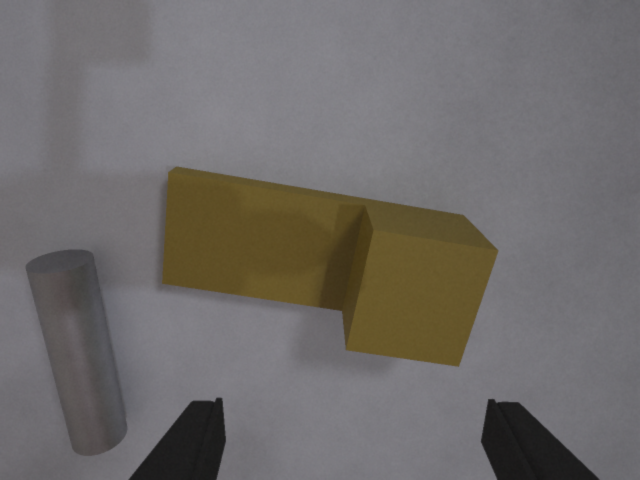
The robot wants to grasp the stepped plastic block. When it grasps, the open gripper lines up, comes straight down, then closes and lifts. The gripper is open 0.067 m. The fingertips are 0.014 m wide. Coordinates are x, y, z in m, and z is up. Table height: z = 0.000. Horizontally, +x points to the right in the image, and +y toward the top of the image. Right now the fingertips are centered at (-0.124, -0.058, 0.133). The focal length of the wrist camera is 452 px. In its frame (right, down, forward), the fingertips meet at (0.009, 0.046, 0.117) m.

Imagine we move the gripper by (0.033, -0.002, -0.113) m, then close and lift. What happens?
It's held firmly, and lifts cleanly.
